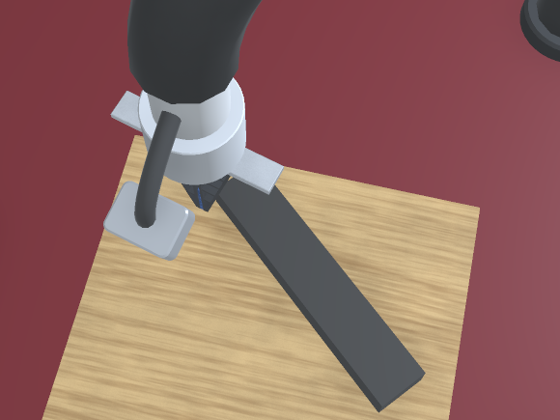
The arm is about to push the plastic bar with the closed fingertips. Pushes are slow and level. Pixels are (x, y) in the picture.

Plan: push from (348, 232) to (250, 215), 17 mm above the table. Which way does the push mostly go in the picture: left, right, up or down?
left

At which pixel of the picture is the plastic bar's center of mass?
(315, 282)

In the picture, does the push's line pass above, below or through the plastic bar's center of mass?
Above it

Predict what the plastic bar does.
It slides, and turns counterclockwise by about 15° (seen from above).
